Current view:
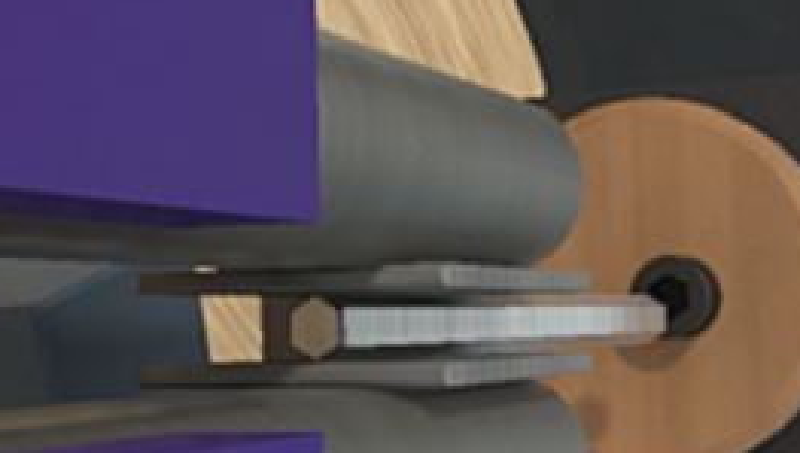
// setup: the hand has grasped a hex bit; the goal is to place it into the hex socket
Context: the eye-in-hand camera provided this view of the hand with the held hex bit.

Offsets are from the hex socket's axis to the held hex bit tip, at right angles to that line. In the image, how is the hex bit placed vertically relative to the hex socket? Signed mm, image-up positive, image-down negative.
-2.2 mm

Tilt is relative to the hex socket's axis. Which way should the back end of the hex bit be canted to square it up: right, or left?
It should be canted right.
